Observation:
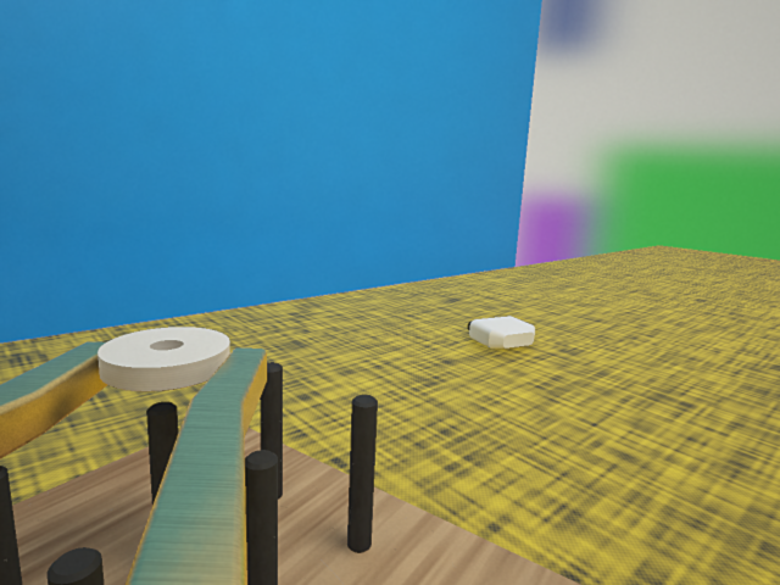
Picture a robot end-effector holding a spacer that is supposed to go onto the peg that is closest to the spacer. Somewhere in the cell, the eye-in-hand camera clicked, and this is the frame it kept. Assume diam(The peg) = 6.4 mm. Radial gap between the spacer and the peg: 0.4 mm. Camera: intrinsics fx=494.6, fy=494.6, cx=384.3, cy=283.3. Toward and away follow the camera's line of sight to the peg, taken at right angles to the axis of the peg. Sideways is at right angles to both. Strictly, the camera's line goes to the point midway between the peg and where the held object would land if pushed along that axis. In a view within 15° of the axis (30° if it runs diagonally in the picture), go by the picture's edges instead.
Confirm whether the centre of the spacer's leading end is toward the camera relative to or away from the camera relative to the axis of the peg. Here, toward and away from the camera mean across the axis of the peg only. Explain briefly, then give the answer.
Lower end at x=168, y=367, peg at x=161, y=406
Gap along the axis ≈ 8.0 mm
Pushed straight on, it lands at x=169, y=399
Its miss has a component of 5.9 px away from the camera
Scale that way ≈ 1.84 px/mm
Offset = 5.9 / 1.84 = 3.2 mm
Answer: Away
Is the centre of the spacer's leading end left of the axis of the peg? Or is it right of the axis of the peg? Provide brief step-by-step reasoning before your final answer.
Lower end at x=168, y=367, peg at x=161, y=406
Gap along the axis ≈ 8.0 mm
Pushed straight on, it lands at x=169, y=399
Its miss has a component of 8.2 px right
Scale that way ≈ 4.8 px/mm
Offset = 8.2 / 4.8 = 1.7 mm
Answer: Right
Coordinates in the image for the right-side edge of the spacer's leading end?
x=229, y=360
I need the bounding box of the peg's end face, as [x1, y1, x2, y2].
[149, 401, 173, 411]
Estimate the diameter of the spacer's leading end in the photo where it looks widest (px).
131 px
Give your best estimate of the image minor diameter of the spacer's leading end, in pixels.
43 px
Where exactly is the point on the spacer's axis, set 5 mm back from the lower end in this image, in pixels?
x=166, y=346
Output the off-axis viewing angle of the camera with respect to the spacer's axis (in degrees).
69°
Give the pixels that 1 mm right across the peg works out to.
4.9
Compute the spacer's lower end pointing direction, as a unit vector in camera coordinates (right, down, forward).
[-0.04, 0.98, 0.21]
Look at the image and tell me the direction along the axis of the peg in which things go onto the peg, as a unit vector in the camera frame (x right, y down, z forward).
[-0.04, 0.98, 0.21]
